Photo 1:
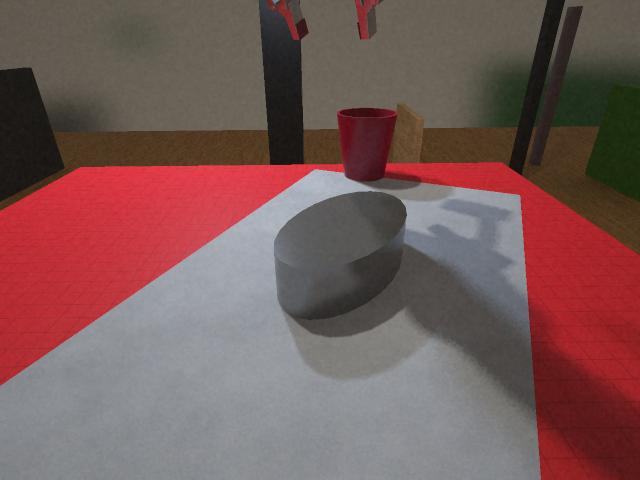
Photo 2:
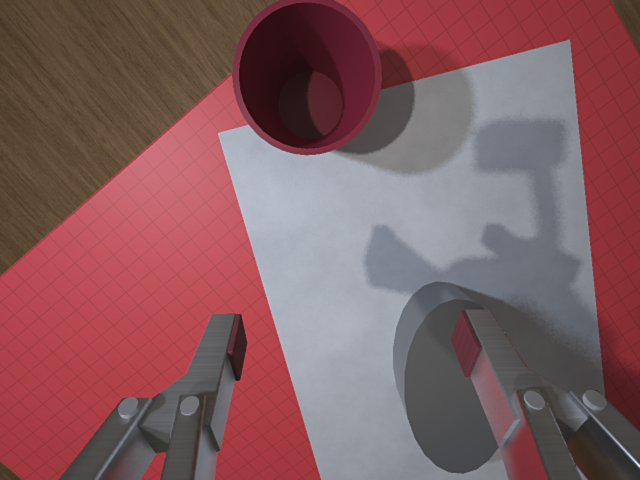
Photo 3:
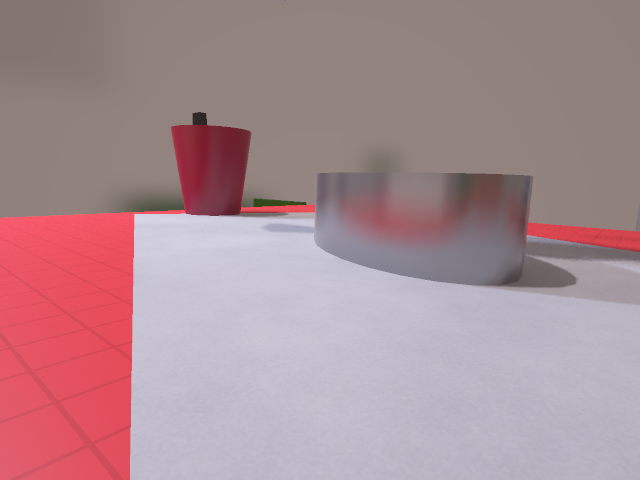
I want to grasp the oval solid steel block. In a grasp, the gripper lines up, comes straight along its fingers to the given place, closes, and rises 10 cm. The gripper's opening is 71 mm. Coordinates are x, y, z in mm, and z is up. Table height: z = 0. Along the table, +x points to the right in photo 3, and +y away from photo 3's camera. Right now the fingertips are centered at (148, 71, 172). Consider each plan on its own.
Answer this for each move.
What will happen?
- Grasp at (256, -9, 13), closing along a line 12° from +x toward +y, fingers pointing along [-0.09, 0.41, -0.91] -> A finger hits the oval solid steel block on the way in.
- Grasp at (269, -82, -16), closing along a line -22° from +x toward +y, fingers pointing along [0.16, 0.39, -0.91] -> A finger hits the table on the way in.
